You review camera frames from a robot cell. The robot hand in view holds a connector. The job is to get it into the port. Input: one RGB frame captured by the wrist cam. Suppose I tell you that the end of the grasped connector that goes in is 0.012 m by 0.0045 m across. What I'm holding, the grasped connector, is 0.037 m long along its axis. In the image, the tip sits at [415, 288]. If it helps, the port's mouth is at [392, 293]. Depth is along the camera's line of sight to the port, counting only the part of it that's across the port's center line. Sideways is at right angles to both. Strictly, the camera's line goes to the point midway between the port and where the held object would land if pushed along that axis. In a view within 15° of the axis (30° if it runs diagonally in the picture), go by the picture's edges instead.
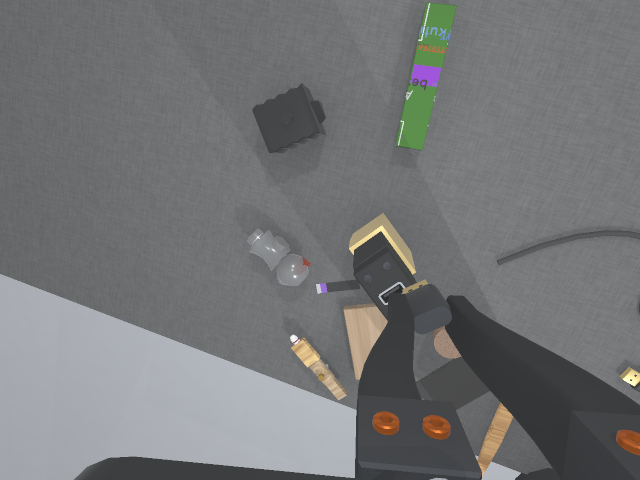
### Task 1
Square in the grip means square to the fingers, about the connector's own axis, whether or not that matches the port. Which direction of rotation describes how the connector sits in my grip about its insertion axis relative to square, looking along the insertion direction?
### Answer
Counterclockwise

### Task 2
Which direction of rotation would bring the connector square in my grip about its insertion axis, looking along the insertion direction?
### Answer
Clockwise

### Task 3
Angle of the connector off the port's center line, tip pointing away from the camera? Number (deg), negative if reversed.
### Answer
-1

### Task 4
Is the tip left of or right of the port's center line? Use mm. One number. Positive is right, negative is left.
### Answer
11.6

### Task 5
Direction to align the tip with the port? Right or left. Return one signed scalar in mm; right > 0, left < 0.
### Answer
-11.6

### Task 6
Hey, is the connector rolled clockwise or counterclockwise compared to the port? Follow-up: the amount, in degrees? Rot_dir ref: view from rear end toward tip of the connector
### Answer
9° clockwise

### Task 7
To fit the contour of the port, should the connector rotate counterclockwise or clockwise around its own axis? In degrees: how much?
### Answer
9° counterclockwise

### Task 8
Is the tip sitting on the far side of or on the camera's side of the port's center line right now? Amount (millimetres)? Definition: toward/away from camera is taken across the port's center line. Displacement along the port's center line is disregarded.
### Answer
5.3 mm to the camera's side

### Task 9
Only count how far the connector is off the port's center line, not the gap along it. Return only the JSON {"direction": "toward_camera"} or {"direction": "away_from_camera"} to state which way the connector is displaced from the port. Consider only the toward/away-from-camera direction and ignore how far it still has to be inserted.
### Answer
{"direction": "toward_camera"}

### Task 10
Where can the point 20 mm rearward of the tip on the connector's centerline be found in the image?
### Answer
[423, 303]

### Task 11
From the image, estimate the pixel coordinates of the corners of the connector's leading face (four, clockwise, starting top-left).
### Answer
[401, 289], [425, 279], [429, 287], [406, 297]

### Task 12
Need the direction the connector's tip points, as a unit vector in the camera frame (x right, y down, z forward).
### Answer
[0.10, -0.19, 0.98]

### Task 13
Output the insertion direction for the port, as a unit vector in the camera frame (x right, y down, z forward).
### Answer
[0.11, -0.17, 0.98]

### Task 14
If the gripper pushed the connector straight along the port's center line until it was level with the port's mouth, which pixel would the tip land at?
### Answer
[409, 277]
